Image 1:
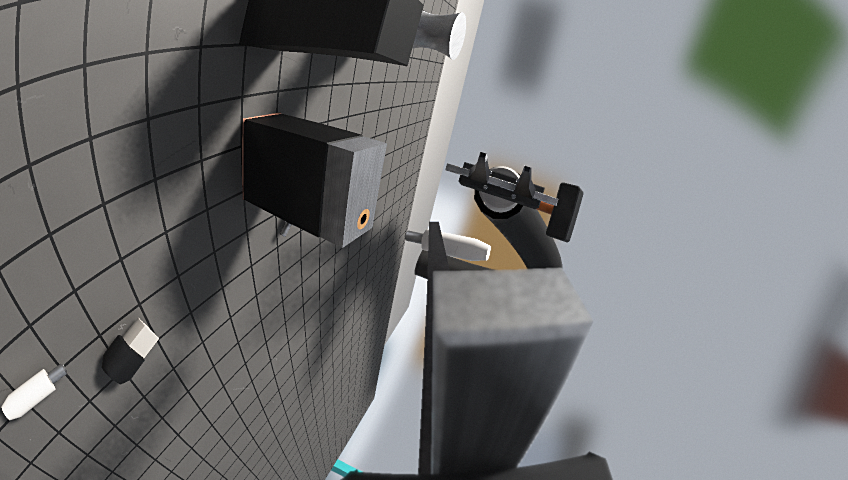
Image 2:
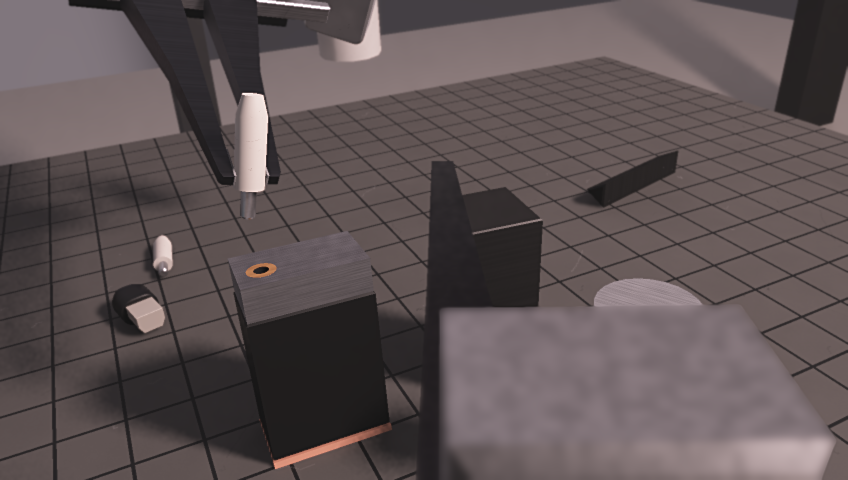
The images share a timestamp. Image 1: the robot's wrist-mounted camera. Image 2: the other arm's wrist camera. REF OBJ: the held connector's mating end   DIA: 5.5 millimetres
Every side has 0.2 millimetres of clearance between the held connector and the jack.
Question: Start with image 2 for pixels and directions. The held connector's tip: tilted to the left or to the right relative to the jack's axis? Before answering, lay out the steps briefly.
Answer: Tip at (247,217)
30 mm back along its center line: (251,134)
If it were straight, that would be at (232,136)
The difference has a component of 18.9 px to the right
At about 3.02 px/mm, that's 18.9 / 3.02 = 6.3 mm
Its back end leans asin(6.3 / 30) = 12° that way, so its tip points to the left
Answer: Left
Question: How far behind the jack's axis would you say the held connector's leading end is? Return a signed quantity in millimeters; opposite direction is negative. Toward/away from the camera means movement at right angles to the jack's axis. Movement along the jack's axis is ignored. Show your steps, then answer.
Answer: Image 2: tip at (247,217), jack at (261,270)
Image 1: tip at (406,235), jack at (363,219)
Let g be the gap along the axis, d the offset away from image 2's camera, and s the offset to the right in image 2
s ≈ -1.2 mm
In image 2 it looks 19.3 mm out along the axis: 0.9 g + 0.44 d = 19.3
In image 1 it looks 23.5 mm out along the axis: 0.9 g - 0.4 d - 0.18 s = 23.5
Solving: g = 23.8 mm, d = -4.7 mm
Answer: -4.7
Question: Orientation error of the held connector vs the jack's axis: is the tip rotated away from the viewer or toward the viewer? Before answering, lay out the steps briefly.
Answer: If it were straight, the held connector would be seen about 68° from end-on
It's seen about 72° from end-on
Its back end leans 72 - 68 = 4° away from the viewer, so its tip points toward the viewer
Answer: Toward
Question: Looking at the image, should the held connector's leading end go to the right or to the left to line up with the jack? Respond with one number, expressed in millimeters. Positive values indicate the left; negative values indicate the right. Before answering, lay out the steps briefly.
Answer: Tip at (247,217), jack at (261,270)
Gap along the axis ≈ 23.8 mm
Pushed straight in, it lands at (258,276)
Its miss has a component of 3.3 px to the left
Scale that way ≈ 2.75 px/mm
Offset = 3.3 / 2.75 = 1.2 mm
Answer: -1.2
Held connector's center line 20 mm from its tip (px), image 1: (442,243)
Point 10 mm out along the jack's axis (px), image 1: (379,225)
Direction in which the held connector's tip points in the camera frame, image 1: [-0.91, -0.20, 0.38]
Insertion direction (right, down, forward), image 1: [-0.89, -0.37, 0.25]
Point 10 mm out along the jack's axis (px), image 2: (256,246)
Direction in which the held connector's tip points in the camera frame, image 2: [-0.12, 0.94, 0.32]
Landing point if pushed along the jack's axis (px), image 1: (367,219)
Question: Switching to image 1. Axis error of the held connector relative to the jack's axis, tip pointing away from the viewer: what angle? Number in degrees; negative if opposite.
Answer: 8
